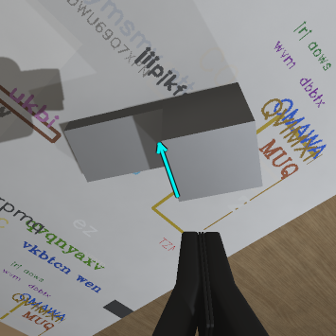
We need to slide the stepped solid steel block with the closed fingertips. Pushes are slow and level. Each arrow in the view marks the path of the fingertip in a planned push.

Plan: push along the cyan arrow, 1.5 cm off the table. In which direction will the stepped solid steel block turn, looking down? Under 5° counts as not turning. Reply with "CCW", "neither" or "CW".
CW
